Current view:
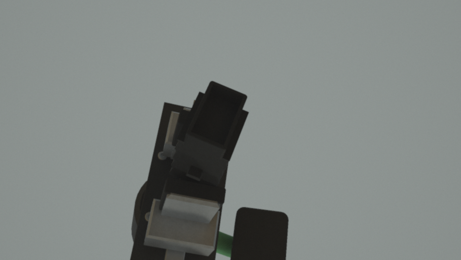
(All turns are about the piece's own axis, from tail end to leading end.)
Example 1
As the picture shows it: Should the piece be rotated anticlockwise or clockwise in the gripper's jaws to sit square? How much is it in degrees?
13° anticlockwise
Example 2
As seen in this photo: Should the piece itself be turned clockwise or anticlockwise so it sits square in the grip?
Anticlockwise
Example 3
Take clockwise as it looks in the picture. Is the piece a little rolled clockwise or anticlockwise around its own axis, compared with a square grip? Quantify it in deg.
13° clockwise
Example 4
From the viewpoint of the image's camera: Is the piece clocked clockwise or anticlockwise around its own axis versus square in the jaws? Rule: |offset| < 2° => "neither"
Clockwise
